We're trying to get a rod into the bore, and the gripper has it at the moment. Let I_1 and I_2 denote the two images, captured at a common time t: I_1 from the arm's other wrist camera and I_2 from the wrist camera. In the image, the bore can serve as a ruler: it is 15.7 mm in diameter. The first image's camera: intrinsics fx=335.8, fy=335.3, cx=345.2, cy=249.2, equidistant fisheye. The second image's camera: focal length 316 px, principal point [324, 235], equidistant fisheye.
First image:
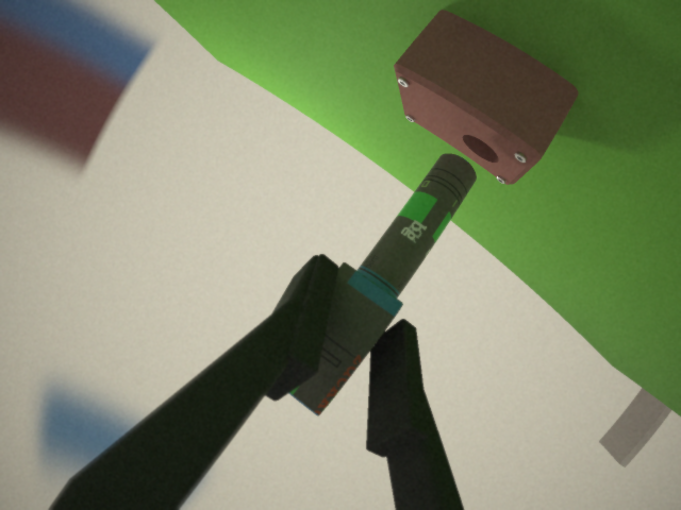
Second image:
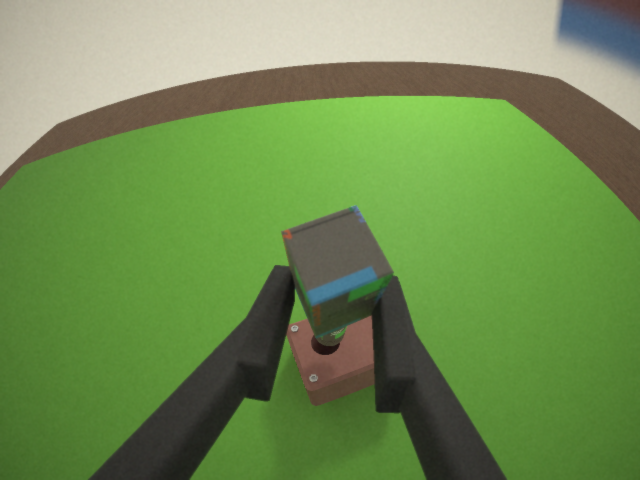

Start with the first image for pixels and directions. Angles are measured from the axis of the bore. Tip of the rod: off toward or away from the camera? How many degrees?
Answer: Away, 17°
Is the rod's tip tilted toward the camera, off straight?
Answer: No.
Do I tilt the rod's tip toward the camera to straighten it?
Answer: Yes.
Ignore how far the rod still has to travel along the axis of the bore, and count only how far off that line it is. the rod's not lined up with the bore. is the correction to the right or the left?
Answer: to the right
